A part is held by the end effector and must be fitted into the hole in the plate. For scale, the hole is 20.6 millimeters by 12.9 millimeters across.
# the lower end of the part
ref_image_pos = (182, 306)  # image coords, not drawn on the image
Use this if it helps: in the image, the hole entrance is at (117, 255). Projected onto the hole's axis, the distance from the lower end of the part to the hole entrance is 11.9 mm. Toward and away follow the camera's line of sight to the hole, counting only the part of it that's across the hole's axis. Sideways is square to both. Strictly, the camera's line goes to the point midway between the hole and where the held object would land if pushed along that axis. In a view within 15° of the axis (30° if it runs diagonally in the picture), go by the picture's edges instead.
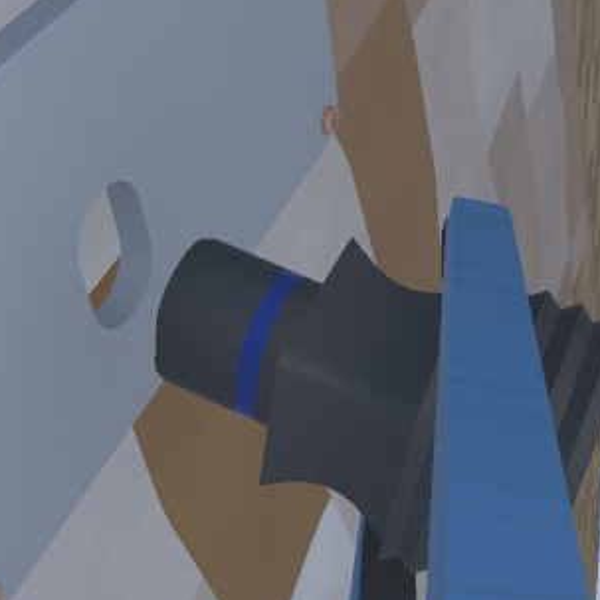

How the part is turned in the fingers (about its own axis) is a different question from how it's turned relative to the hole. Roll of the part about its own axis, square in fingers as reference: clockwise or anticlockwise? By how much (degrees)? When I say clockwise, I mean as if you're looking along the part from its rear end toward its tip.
10 degrees anticlockwise
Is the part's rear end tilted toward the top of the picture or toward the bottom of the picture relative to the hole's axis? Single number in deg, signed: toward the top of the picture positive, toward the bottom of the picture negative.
-9
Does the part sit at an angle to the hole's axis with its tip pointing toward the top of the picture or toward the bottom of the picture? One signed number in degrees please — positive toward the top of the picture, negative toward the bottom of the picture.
9
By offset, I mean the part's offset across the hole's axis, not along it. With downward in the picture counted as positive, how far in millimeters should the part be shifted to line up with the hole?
-4.0 mm
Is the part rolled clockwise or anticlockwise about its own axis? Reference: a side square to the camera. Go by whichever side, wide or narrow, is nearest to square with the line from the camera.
clockwise
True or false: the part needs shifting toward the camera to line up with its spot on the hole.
False
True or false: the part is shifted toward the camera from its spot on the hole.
True
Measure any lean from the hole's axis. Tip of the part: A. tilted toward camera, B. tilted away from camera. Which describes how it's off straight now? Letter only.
A
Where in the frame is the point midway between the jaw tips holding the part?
(429, 364)
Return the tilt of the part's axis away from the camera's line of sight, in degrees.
73
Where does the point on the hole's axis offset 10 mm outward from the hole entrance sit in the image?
(186, 271)
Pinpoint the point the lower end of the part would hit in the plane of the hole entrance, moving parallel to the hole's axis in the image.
(98, 285)
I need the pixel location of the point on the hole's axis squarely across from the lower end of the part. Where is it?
(200, 275)
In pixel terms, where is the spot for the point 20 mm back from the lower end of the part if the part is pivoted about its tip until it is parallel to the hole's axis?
(334, 344)
